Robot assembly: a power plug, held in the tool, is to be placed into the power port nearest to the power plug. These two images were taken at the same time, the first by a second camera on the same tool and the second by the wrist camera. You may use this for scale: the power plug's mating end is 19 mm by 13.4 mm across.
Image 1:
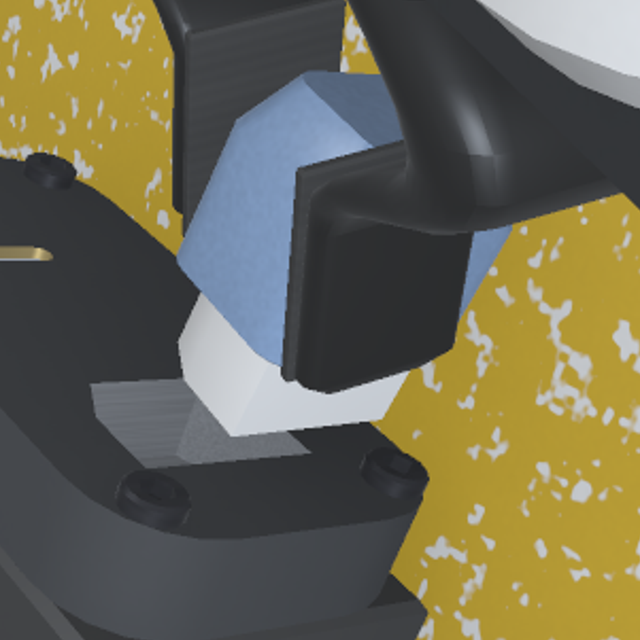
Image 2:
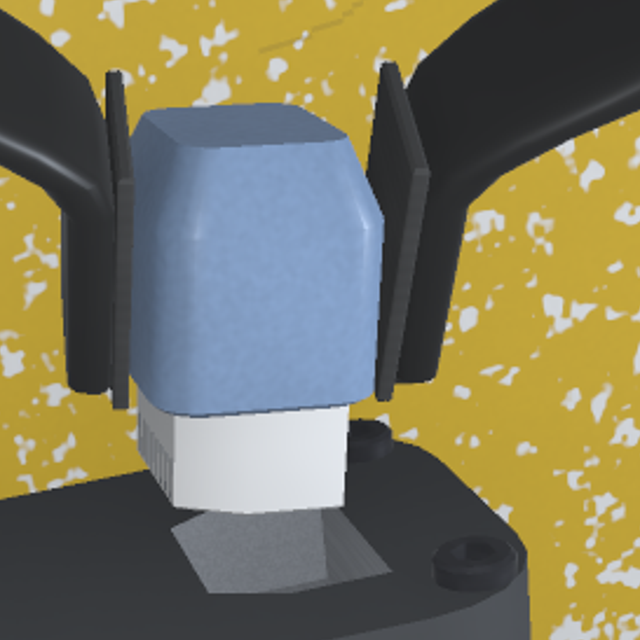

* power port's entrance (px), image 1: [189, 419]
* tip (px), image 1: [268, 384]
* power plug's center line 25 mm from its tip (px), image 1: [384, 158]
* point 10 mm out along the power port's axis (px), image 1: [223, 324]
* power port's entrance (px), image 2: [271, 542]
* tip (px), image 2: [231, 473]
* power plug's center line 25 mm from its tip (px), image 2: [240, 179]
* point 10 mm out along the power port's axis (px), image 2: [258, 428]
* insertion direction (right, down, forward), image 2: [0.16, 0.89, 0.43]
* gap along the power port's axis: 3 mm
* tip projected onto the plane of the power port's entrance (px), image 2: [234, 504]
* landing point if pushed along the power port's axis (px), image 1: [258, 410]

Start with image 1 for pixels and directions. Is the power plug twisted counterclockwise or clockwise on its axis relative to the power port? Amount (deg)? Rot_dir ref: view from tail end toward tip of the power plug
counterclockwise, 1 degree

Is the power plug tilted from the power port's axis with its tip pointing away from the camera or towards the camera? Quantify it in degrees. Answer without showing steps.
away, 6 degrees

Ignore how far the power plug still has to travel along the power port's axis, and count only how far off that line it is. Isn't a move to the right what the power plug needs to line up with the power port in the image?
No

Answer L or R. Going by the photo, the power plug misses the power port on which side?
R

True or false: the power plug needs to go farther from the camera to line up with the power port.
False

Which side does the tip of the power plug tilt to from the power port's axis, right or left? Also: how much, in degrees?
left, 5 degrees

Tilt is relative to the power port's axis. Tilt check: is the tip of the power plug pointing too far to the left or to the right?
left
